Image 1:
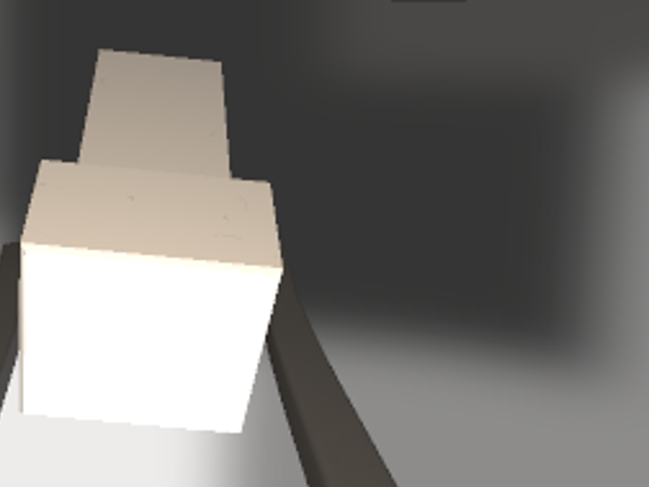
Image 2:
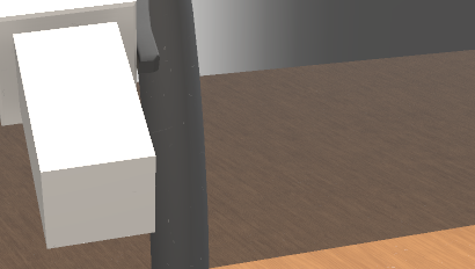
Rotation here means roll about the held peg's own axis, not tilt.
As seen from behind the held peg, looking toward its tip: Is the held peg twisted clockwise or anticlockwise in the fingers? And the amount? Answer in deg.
clockwise, 6°
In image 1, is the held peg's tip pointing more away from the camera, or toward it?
away
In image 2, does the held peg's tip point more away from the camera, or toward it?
toward
